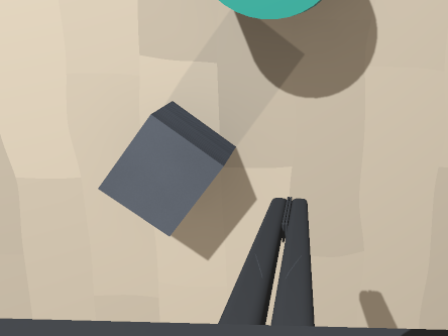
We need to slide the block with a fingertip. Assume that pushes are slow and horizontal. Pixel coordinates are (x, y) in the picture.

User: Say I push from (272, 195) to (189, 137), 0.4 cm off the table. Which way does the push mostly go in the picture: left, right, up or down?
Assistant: left

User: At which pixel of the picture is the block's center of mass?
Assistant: (171, 166)

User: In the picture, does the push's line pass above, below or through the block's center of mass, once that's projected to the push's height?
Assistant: Above it

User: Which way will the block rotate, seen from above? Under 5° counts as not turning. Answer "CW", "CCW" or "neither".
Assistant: CCW
